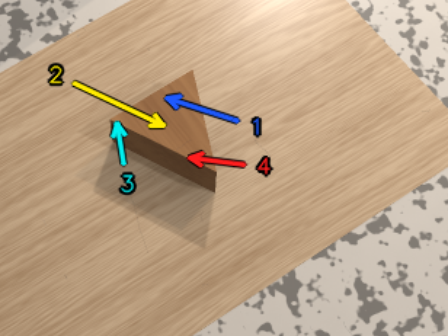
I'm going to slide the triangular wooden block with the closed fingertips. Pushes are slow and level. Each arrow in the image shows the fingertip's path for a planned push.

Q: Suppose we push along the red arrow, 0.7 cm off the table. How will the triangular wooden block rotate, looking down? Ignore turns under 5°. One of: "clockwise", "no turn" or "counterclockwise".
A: clockwise
